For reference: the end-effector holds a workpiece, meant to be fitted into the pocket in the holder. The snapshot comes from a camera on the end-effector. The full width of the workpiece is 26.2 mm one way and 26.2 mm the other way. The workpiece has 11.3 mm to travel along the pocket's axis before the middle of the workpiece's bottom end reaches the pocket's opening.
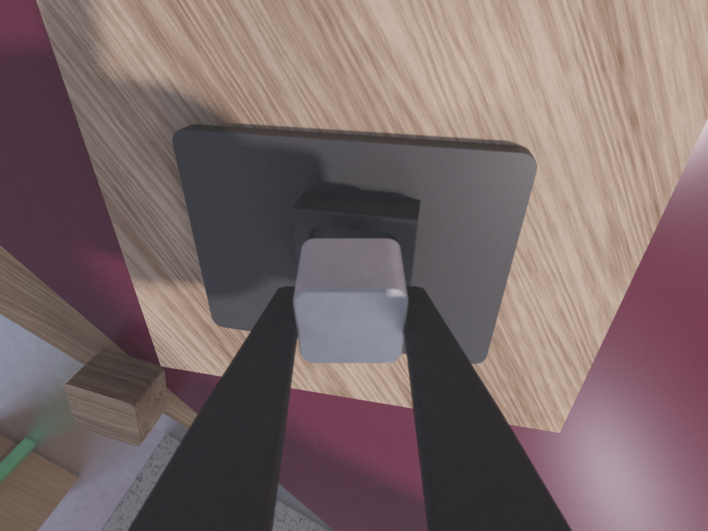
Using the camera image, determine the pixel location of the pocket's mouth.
[352, 268]
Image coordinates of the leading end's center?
[351, 275]
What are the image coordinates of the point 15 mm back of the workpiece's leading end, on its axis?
[350, 314]
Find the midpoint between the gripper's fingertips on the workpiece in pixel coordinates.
[351, 291]
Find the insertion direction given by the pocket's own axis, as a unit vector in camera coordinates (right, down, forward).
[0.19, -0.53, 0.82]
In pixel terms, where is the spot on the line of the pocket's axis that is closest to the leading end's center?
[344, 289]
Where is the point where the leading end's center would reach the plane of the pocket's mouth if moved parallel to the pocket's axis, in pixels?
[358, 255]
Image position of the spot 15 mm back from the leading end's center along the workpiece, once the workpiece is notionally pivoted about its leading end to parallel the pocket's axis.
[339, 307]
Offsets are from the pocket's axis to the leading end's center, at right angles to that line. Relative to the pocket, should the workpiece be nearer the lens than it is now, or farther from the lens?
Farther
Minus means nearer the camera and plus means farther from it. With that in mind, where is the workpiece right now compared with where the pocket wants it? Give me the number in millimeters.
-5.3 mm
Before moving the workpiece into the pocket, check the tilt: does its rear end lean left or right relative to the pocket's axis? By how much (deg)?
13 deg right
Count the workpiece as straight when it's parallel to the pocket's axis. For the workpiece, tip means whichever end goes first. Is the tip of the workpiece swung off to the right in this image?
No.
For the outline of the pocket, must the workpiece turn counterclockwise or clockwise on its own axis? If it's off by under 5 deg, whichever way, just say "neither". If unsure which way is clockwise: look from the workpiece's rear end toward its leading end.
neither
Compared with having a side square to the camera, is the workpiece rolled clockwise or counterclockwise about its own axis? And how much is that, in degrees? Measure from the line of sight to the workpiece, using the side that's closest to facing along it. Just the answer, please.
0 deg
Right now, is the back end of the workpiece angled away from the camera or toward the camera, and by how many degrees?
Away from the camera, 4 degrees
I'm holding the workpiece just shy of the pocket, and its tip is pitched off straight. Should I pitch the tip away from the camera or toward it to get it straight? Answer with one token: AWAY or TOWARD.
AWAY
